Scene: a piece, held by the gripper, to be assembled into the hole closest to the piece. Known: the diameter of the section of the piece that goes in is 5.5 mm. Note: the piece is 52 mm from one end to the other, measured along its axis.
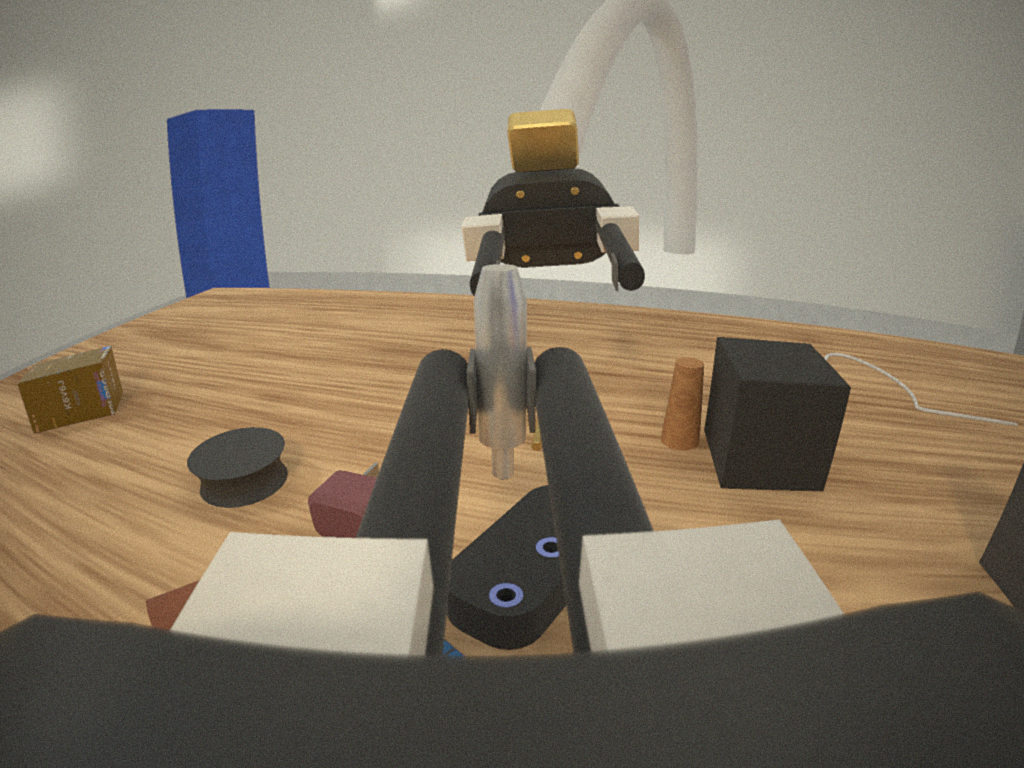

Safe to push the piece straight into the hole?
Yes. It's lined up and straight, so slide it straight in.
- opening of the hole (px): (506, 594)
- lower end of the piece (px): (503, 475)
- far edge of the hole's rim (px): (505, 588)
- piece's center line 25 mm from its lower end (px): (501, 383)
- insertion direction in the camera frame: [0.01, 0.92, 0.40]
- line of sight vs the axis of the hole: 44.6 degrees
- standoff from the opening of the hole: 42 mm
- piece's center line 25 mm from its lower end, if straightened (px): (501, 383)
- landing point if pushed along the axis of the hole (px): (506, 594)
